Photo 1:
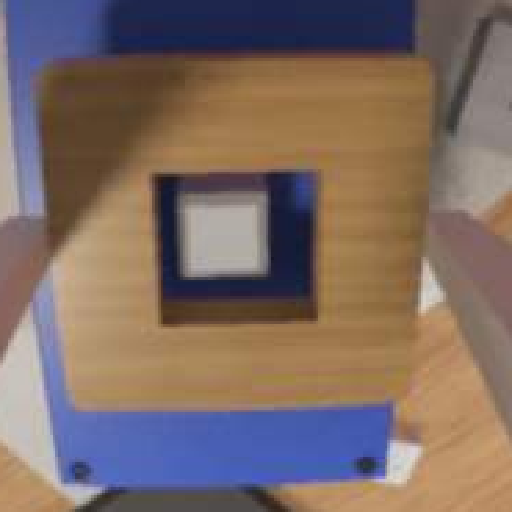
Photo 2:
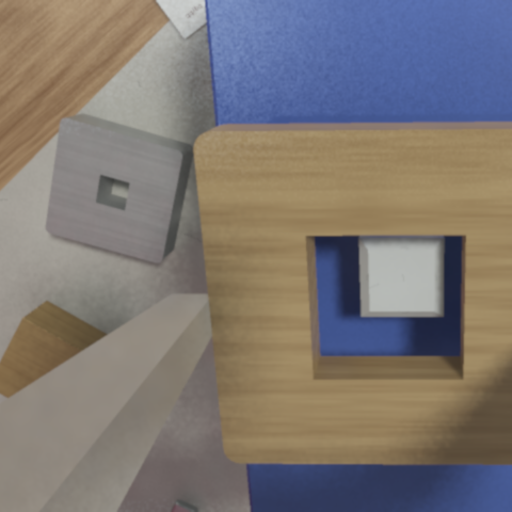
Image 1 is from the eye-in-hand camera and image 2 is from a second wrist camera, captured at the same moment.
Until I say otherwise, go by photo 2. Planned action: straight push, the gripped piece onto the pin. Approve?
Yes. It's lined up and straight, so push it straight on.
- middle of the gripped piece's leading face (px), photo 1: (236, 229)
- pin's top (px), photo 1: (223, 238)
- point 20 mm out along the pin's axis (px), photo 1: (223, 288)
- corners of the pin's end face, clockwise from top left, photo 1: (187, 206), (257, 205), (258, 269), (189, 271)
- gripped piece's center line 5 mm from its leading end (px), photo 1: (237, 240)
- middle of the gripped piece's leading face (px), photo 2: (389, 290)
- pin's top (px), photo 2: (401, 281)
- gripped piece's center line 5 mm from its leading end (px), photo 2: (387, 300)
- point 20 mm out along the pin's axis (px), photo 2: (398, 324)
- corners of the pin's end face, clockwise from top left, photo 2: (368, 250), (434, 249), (434, 311), (369, 311)
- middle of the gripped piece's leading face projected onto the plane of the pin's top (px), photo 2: (389, 289)
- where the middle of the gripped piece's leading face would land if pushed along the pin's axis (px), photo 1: (236, 229)
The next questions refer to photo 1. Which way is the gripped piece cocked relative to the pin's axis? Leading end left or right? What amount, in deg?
0 deg
